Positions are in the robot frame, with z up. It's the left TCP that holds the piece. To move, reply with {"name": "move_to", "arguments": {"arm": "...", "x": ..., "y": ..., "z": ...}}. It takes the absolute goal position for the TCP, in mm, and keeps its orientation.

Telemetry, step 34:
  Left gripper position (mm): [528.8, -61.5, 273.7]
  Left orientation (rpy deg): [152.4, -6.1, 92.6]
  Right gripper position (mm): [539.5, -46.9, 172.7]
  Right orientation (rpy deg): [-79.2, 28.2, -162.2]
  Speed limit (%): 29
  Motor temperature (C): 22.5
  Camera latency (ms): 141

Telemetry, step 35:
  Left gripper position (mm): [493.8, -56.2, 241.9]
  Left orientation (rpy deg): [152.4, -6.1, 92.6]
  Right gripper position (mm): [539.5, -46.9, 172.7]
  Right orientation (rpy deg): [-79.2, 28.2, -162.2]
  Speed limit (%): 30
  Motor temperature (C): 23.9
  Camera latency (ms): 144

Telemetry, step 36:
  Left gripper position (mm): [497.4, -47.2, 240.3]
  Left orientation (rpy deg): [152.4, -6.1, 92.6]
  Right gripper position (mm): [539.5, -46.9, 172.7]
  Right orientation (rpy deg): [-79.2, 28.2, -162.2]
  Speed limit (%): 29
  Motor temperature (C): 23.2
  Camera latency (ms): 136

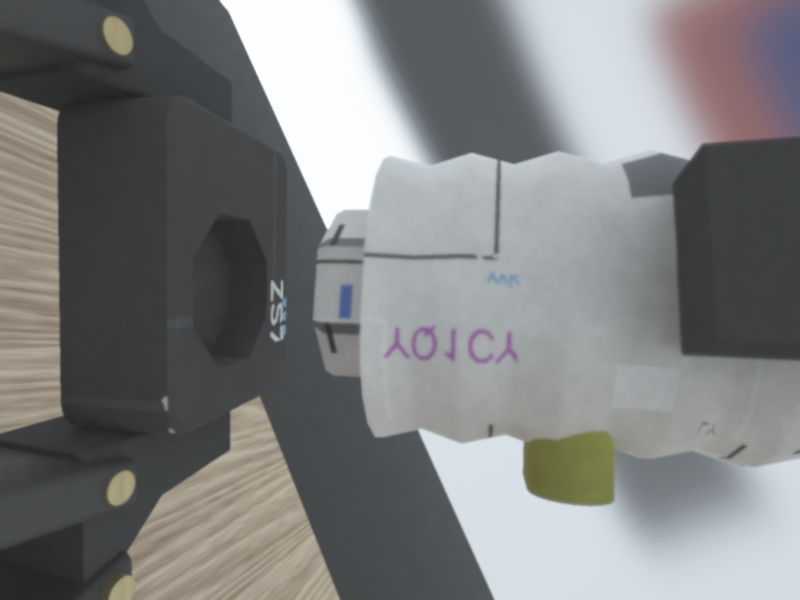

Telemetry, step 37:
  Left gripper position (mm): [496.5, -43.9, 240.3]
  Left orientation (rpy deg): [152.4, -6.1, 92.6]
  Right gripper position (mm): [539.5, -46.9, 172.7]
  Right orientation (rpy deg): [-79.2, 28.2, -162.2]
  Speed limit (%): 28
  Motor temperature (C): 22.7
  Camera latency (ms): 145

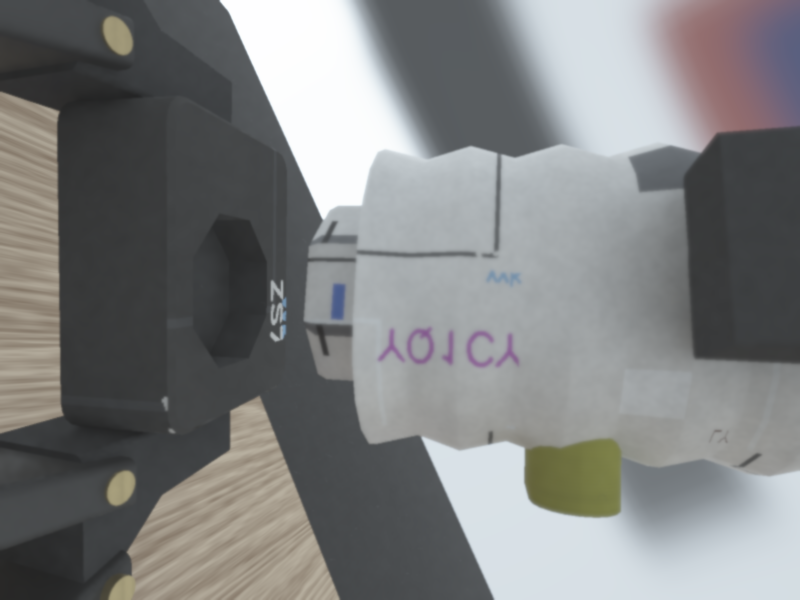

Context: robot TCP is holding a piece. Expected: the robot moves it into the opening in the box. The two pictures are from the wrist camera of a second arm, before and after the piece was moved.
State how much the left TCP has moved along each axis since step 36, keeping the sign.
[-0.9, 3.3, 0.0]
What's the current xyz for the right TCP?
[539.5, -46.9, 172.7]
